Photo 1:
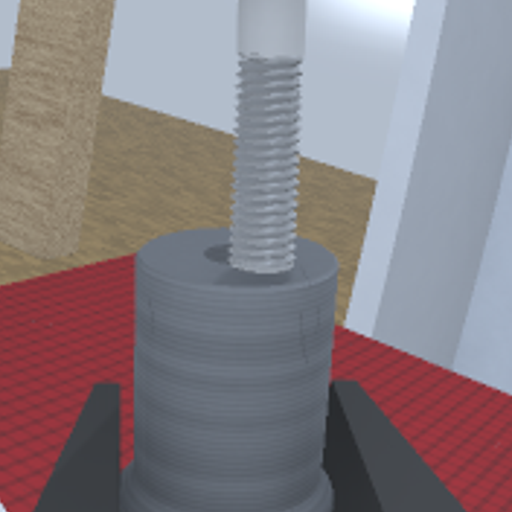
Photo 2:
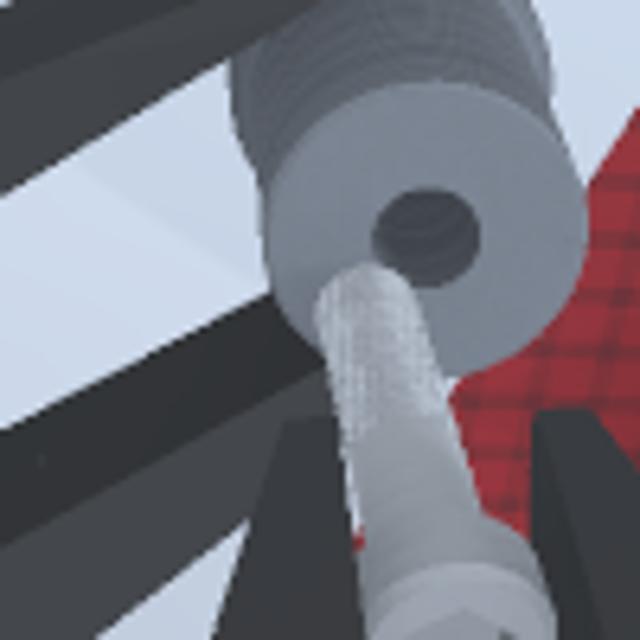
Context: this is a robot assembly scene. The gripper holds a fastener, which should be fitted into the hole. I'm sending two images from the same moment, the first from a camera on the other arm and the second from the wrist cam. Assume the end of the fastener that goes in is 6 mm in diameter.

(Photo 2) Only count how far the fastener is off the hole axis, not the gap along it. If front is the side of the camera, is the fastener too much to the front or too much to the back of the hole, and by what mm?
Too much to the back, 3.4 mm.
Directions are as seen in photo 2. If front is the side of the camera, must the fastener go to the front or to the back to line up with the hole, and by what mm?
To the front, 3.4 mm.
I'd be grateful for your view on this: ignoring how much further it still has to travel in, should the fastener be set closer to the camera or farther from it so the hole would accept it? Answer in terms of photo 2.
closer
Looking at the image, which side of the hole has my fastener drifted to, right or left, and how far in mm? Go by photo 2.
Left, 4.2 mm
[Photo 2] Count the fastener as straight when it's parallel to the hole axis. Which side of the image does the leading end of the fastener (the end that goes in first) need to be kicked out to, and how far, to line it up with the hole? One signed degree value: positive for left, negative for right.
-2°
